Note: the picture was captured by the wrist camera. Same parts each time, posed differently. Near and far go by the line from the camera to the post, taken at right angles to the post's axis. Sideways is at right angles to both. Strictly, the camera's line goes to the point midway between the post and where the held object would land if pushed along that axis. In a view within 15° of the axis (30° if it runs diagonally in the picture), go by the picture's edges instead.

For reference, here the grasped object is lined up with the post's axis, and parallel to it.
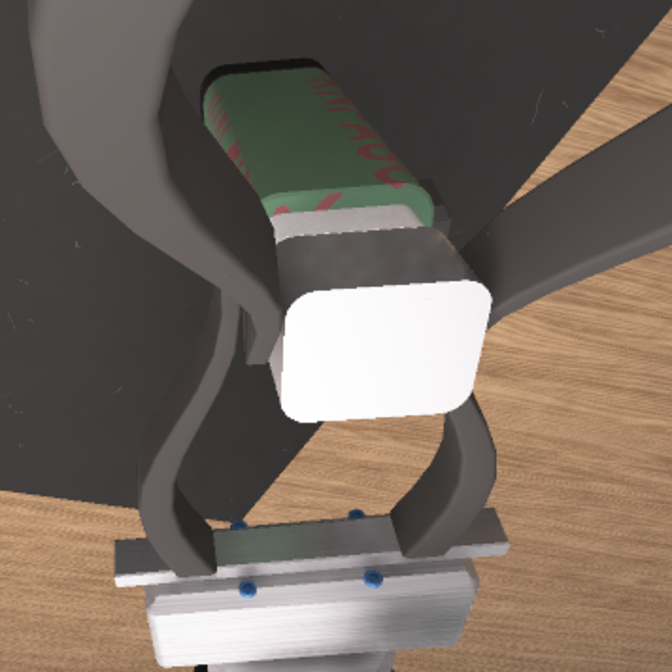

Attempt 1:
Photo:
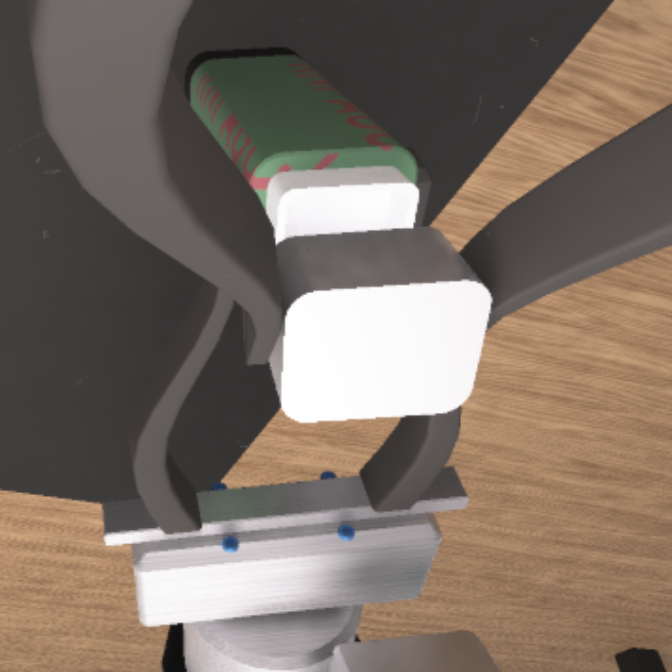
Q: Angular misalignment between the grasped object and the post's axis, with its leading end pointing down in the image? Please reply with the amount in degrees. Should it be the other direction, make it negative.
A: -1

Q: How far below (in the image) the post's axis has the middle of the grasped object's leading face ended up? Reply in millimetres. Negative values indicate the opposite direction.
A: 0.9

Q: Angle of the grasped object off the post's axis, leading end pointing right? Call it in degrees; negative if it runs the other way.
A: 4

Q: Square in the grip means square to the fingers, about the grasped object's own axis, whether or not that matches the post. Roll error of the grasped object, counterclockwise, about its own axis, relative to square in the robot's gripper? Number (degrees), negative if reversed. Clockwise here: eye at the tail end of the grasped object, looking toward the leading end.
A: 0
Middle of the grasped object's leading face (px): (351,295)
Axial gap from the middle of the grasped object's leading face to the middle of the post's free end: 21.8 mm

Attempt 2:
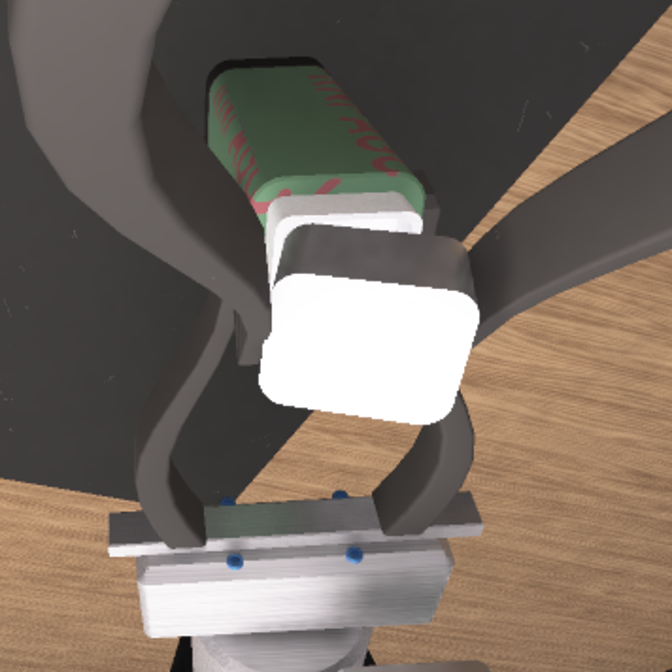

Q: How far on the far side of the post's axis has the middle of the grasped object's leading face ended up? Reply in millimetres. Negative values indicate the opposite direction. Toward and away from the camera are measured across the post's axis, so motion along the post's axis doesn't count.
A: -1.7

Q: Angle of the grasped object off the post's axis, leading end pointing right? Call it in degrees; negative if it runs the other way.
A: 13

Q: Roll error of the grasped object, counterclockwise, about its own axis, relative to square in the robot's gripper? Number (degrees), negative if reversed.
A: -5
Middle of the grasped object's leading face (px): (365,294)
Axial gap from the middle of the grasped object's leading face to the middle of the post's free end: 14.8 mm

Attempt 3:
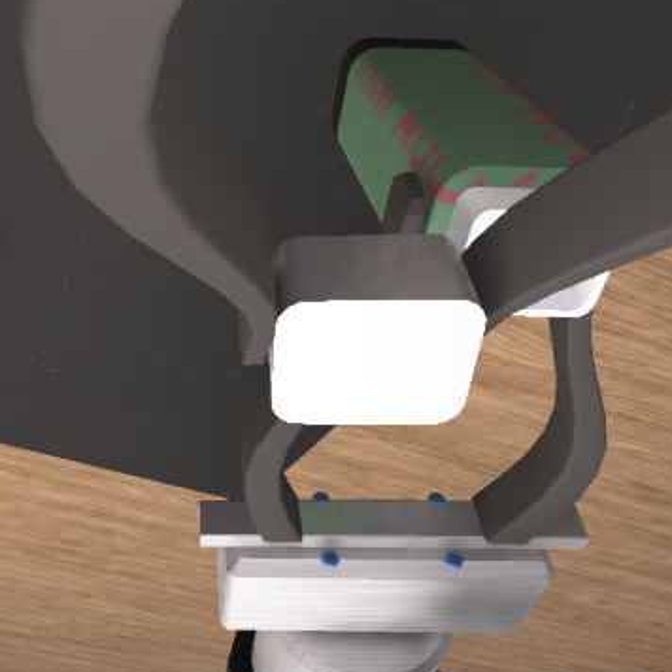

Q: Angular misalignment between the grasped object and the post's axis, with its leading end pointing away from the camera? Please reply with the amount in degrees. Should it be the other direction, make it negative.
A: 0

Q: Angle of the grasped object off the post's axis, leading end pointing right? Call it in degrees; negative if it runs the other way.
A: 5

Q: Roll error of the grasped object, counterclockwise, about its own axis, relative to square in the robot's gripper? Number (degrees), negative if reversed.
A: 0
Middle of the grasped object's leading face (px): (358,296)
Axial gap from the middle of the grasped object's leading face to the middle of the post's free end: 9.4 mm

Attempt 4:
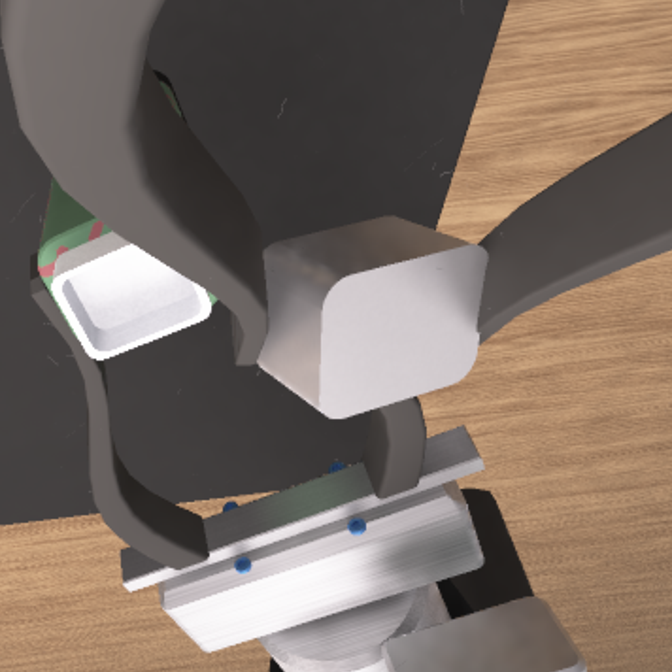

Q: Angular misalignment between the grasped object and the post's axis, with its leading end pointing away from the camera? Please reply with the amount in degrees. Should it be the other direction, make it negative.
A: 2

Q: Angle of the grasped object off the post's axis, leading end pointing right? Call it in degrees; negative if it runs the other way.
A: -23

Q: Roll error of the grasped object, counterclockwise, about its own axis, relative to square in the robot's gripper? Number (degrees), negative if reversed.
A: 1
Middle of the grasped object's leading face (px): (329,295)
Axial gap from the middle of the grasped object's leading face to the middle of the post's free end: 14.0 mm

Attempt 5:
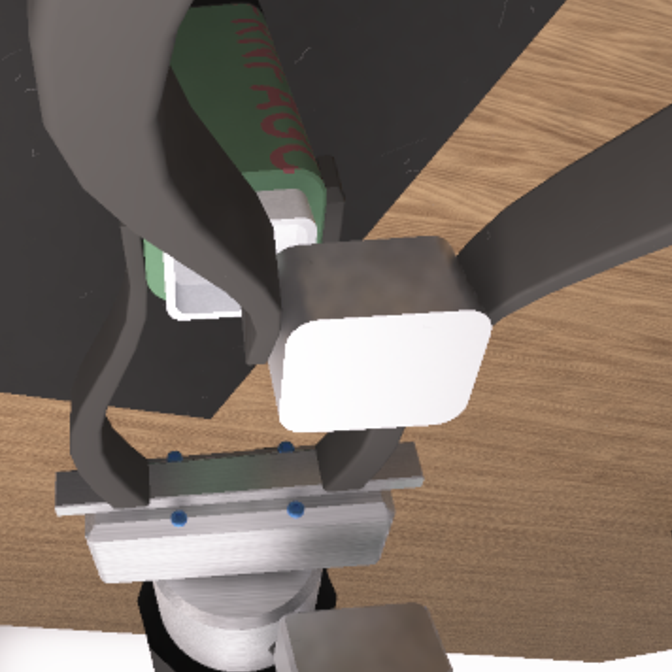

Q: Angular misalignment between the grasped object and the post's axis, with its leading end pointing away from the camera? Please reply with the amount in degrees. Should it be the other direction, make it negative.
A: 0

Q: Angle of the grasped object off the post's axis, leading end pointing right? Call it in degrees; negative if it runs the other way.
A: 0

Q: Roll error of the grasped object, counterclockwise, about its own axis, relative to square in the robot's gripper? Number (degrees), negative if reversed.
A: 0
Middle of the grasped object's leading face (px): (353,298)
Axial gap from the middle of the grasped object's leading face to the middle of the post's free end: 10.5 mm

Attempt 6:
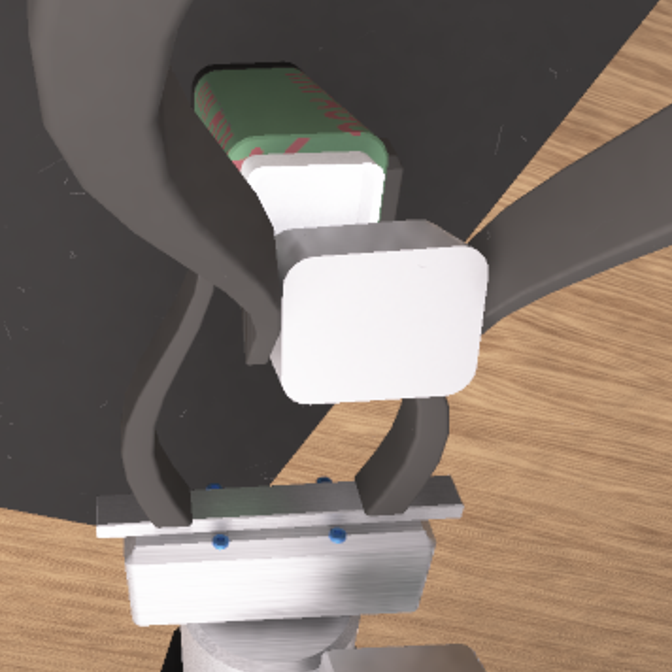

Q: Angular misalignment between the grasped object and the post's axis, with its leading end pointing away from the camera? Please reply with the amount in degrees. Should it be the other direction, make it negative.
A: 6

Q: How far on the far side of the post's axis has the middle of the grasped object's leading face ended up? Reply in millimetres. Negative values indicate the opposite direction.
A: 3.9

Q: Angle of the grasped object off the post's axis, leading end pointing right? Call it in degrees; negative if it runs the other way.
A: -3

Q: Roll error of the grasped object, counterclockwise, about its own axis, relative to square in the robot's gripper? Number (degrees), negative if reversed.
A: 0
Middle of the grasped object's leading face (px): (350,292)
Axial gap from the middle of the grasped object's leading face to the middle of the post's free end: 28.3 mm

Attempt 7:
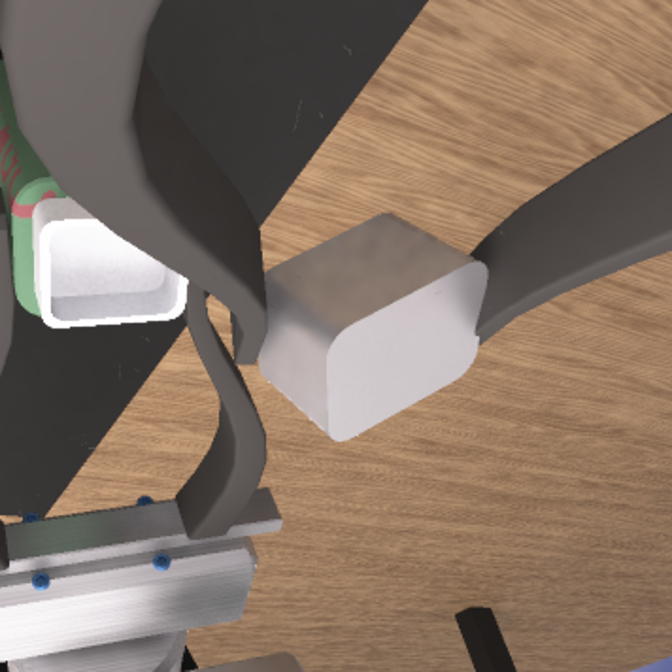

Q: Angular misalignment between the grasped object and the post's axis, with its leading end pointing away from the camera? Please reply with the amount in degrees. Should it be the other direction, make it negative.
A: -9

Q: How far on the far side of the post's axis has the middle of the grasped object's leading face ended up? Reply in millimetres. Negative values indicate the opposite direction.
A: 19.6

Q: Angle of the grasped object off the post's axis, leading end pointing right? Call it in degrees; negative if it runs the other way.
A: -11

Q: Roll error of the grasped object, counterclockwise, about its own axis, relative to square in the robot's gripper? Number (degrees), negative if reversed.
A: 8
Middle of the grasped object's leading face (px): (327,298)
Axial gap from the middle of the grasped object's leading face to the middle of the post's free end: 13.3 mm
